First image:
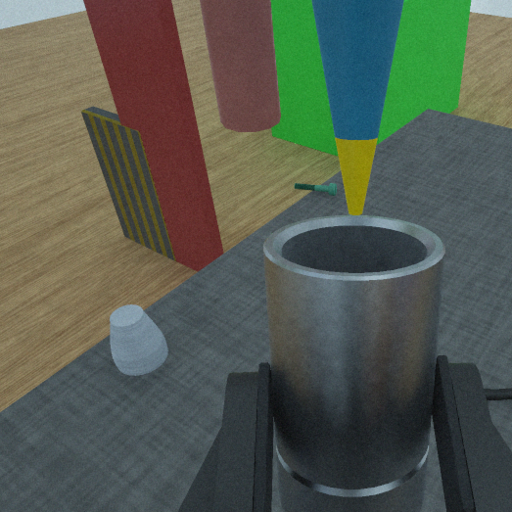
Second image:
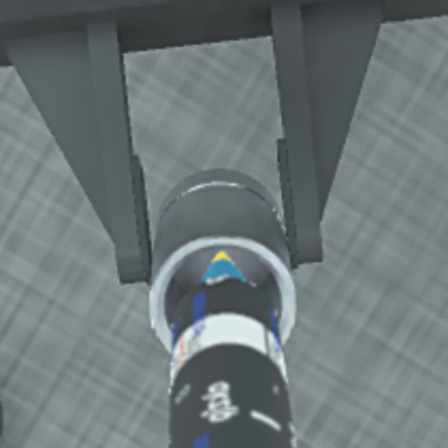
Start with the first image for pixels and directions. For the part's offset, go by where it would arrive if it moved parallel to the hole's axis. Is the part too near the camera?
Yes

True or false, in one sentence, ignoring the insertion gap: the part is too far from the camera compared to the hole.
False, it is not too far from the camera.

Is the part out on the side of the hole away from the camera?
No
